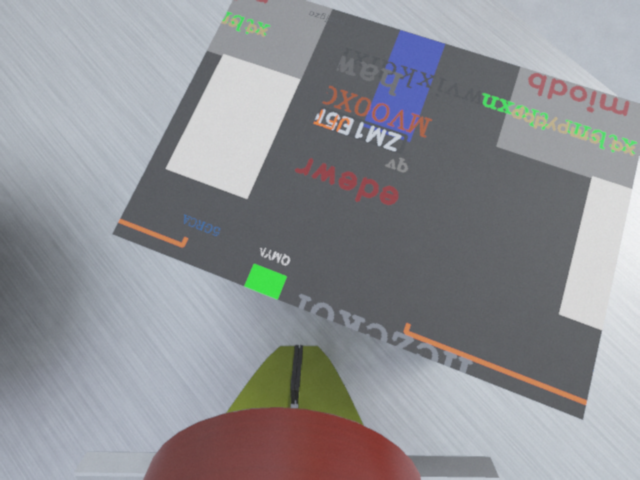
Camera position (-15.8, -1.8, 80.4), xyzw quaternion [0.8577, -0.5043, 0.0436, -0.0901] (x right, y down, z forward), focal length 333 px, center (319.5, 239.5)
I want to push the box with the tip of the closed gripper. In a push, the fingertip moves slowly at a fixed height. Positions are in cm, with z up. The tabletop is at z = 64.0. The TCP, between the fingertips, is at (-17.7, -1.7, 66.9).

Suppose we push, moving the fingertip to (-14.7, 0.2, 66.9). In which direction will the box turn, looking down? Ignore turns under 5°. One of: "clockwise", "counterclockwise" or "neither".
clockwise

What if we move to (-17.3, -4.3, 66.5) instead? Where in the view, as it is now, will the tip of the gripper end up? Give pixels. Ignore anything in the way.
(364, 373)
